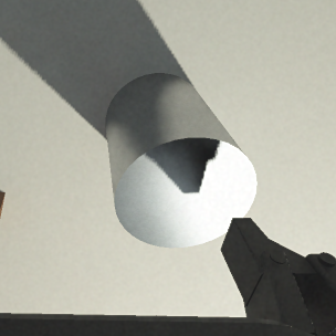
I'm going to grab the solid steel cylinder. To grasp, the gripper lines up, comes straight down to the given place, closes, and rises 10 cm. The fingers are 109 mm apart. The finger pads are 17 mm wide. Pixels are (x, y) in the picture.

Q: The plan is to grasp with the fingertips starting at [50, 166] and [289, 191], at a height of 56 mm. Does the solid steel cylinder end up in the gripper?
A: Yes
